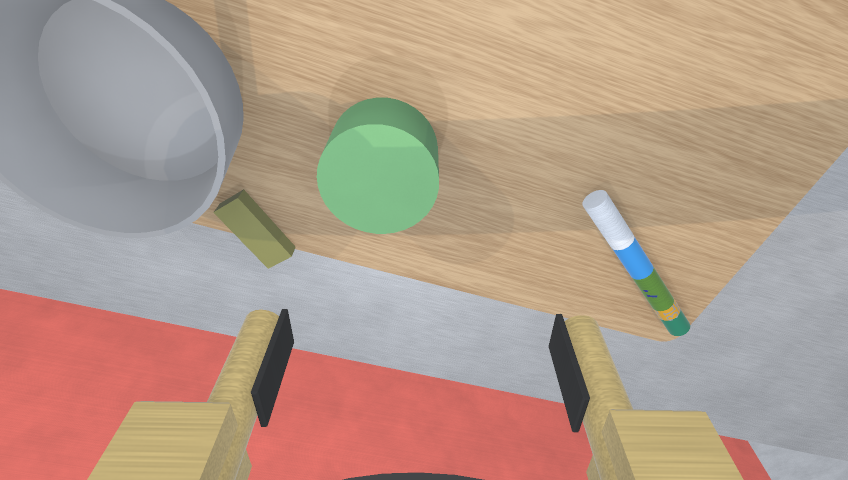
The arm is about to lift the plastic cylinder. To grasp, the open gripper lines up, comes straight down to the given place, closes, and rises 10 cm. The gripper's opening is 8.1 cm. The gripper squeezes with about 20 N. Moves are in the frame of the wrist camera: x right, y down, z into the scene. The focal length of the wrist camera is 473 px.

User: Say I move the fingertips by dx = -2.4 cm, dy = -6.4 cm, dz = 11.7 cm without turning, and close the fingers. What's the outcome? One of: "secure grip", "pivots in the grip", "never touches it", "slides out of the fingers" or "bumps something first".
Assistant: secure grip
